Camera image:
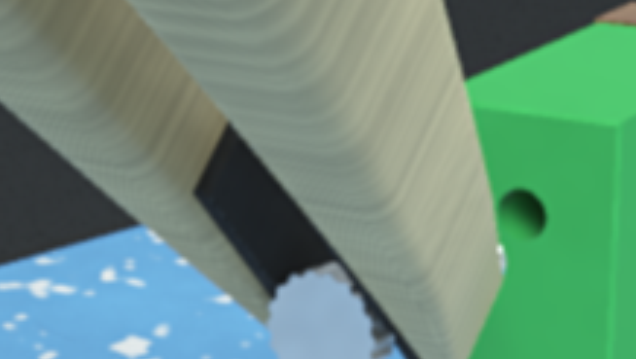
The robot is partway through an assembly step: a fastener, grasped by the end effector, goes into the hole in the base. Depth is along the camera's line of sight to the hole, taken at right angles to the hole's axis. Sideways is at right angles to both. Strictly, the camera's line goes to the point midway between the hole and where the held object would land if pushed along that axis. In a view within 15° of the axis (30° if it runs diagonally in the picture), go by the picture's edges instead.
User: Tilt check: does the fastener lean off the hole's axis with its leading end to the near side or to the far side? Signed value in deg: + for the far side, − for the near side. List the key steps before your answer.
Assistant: Leading end at (486, 260)
30 mm back along its center line: (361, 315)
If it were straight, that would be at (360, 331)
The difference has a component of 8.5 px to the near side
At about 6.87 px/mm, that's 8.5 / 6.87 = 1.2 mm
Its rear end leans asin(1.2 / 30) = 2° that way, so its leading end points to the far side
So: +2
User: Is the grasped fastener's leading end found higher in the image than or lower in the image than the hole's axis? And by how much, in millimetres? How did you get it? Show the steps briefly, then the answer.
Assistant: Leading end at (486, 260), hole at (522, 214)
Gap along the axis ≈ 9.2 mm
Pushed straight in, it lands at (520, 240)
Its miss has a component of 21.8 px toward the bottom of the picture
Scale that way ≈ 7.73 px/mm
Offset = 21.8 / 7.73 = 2.8 mm
So: 2.8 mm lower
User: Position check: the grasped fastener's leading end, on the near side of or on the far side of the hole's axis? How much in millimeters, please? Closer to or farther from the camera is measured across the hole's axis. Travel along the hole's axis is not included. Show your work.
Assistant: Leading end at (486, 260), hole at (522, 214)
Gap along the axis ≈ 9.2 mm
Pushed straight in, it lands at (520, 240)
Its miss has a component of 13.7 px to the far side
Scale that way ≈ 6.63 px/mm
Offset = 13.7 / 6.63 = 2.1 mm
So: 2.1 mm to the far side
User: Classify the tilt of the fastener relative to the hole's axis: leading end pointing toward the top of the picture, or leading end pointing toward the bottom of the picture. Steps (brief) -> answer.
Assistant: Leading end at (486, 260)
30 mm back along its center line: (361, 315)
If it were straight, that would be at (360, 331)
The difference has a component of 13.7 px toward the top of the picture
At about 8.6 px/mm, that's 13.7 / 8.6 = 1.6 mm
Its rear end leans asin(1.6 / 30) = 3° that way, so its leading end points toward the bottom of the picture
So: down
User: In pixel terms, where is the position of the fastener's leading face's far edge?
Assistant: (468, 269)
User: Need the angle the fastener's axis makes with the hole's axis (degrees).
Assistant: 4
